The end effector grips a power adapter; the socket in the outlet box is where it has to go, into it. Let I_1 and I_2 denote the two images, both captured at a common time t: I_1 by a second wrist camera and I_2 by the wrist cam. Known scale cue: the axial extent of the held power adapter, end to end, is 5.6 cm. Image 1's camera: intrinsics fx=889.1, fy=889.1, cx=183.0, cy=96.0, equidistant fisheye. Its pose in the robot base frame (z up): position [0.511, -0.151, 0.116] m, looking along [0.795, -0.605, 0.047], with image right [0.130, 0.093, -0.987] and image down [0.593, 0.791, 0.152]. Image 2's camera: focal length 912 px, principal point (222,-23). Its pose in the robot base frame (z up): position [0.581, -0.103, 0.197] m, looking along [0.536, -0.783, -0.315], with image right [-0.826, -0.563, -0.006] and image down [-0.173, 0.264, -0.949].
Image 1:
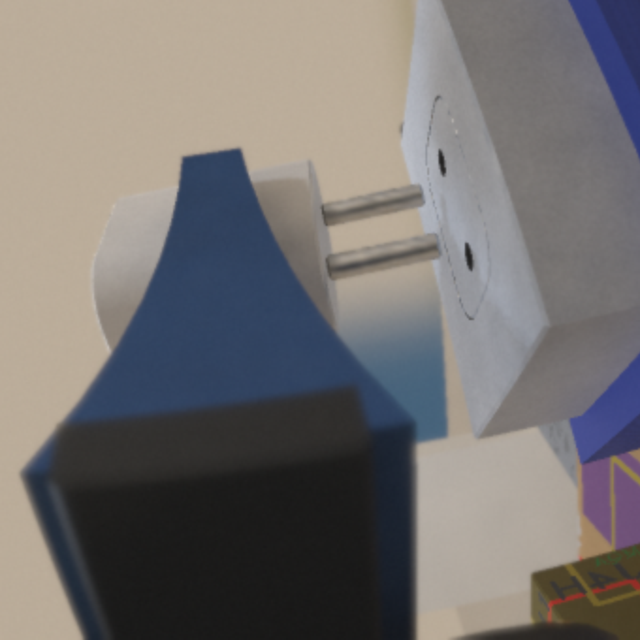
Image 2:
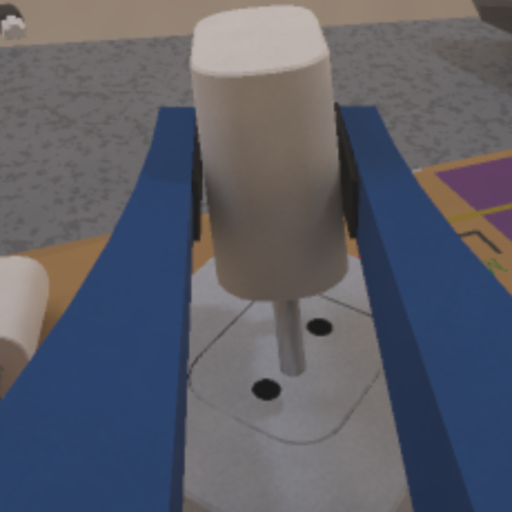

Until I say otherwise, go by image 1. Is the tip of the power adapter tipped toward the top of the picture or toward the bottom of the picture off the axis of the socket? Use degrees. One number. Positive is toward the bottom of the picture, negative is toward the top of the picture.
-2

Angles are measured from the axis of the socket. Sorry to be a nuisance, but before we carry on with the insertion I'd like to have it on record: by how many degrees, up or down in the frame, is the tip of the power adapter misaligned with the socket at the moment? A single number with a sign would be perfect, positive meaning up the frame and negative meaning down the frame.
+2°

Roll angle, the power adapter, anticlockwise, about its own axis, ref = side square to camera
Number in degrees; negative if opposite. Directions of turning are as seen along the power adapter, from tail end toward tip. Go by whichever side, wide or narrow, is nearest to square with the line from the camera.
-29

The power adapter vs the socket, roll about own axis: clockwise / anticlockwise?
Anticlockwise

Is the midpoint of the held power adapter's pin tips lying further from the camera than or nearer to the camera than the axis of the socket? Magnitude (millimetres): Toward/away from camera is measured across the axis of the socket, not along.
0 mm

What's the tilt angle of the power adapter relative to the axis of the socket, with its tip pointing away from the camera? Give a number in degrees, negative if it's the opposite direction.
-8

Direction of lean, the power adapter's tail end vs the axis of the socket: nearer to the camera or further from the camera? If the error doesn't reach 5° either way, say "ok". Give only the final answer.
Further
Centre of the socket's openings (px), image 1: (455,208)
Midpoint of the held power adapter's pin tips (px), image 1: (431,218)
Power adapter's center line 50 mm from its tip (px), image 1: (154,273)
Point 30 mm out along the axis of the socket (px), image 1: (285,237)
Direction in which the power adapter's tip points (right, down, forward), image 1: [0.96, -0.22, -0.18]
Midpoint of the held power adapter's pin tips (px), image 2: (289,336)
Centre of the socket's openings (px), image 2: (294,356)
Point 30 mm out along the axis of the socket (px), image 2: (297,212)
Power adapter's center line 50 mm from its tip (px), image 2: (260,70)
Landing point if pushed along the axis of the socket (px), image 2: (289,357)
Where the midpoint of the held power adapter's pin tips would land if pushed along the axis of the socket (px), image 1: (455,213)
